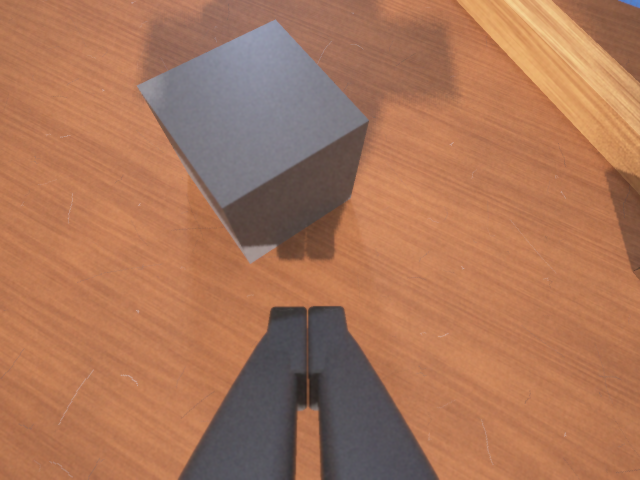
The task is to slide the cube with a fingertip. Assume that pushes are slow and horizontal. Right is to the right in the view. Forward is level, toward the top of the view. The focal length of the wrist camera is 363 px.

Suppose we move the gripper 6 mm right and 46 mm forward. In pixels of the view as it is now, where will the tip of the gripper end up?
[329, 174]

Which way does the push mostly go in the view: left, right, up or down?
up

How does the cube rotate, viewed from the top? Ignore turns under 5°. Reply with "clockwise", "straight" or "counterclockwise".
counterclockwise

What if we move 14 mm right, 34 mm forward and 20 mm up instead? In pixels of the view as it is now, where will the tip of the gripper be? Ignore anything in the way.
[364, 175]

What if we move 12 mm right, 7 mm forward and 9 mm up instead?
[353, 290]

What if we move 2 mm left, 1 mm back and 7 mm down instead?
[299, 331]

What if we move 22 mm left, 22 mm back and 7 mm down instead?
[225, 410]

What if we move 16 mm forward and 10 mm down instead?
[309, 276]
